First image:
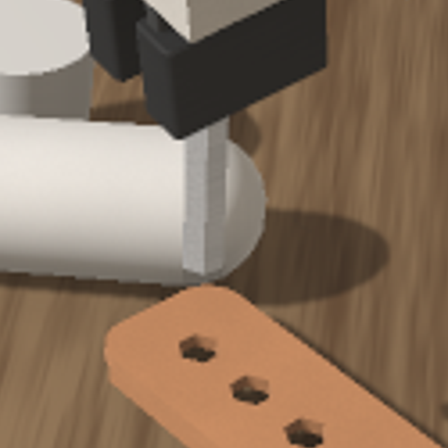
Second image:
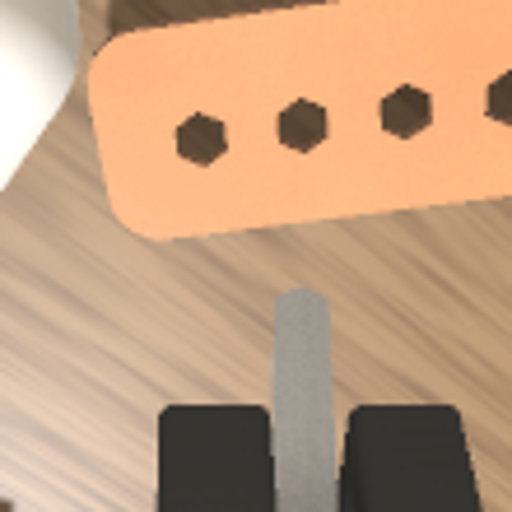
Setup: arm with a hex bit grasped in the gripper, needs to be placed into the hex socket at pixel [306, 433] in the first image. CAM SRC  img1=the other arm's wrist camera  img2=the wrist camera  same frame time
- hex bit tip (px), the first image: [202, 263]
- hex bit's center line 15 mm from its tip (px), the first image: [205, 182]
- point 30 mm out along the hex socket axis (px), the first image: [325, 292]
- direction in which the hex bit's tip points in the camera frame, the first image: [0.06, 0.72, 0.70]
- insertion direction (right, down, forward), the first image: [0.03, 0.69, 0.73]
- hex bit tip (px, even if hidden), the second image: [301, 310]
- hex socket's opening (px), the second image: [406, 112]
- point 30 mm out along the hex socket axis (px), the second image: [441, 205]
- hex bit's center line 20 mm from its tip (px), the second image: [301, 406]
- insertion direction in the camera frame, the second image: [0.03, -0.60, 0.80]
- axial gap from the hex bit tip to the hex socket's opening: 30.5 mm
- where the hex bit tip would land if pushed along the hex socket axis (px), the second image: [289, 204]
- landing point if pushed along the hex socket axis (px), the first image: [192, 406]

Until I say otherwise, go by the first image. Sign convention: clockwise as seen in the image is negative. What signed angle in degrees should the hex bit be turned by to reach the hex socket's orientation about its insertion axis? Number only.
9

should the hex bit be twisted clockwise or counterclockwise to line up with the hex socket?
counterclockwise

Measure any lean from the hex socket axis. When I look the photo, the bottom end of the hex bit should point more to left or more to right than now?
left

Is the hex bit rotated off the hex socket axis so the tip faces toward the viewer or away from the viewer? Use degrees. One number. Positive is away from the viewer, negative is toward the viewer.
-2

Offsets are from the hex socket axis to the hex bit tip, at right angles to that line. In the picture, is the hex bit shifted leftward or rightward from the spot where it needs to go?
It's shifted leftward.

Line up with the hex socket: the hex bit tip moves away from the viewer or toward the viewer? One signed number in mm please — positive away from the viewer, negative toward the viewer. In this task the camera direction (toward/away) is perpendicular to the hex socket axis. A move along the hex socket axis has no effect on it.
-3.9

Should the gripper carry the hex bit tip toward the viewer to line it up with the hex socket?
yes

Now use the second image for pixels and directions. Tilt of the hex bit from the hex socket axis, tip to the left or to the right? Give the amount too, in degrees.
right, 3 deg

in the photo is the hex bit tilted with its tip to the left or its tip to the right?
right

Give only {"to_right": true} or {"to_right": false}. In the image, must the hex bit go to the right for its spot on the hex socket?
{"to_right": true}
